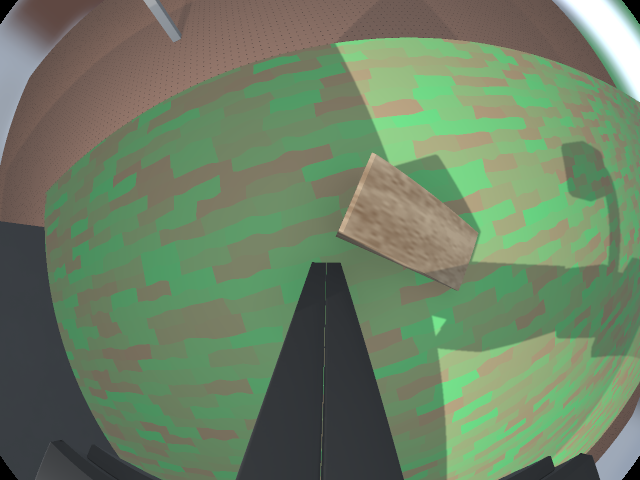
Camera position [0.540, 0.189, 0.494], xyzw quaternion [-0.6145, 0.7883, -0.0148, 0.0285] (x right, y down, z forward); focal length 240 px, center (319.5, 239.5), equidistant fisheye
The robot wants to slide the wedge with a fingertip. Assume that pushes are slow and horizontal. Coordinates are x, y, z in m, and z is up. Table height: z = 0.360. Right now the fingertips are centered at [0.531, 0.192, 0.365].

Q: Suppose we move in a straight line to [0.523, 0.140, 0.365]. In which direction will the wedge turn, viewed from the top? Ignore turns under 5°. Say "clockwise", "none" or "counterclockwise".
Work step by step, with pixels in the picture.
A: The push goes from [326, 272] to [418, 261].
In the picture, it goes mostly right.
The center of mass is at [402, 224]. Projected to the push's height, it's at [398, 225].
The push's line passes below the center of mass.
Pushing right, below the center of mass, turns it counterclockwise.
Answer: counterclockwise
